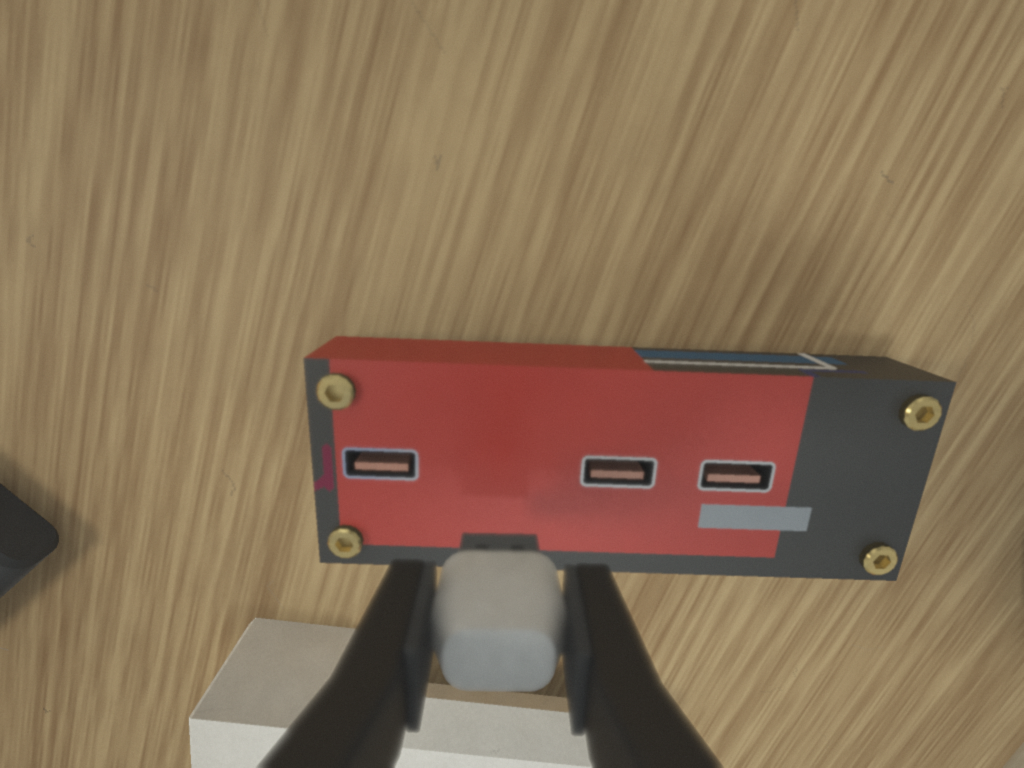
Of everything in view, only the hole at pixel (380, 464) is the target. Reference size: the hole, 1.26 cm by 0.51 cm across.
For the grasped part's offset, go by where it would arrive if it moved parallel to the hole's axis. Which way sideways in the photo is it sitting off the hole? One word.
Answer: right
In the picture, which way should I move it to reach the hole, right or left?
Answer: left
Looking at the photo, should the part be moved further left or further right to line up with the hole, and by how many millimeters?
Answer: Further left, 22.9 mm
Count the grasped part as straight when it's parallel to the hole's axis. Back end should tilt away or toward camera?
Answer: away
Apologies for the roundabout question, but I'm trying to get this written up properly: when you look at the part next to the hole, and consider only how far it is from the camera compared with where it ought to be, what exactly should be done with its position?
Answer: Move it closer to the camera
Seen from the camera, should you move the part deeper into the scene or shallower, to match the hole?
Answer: Shallower
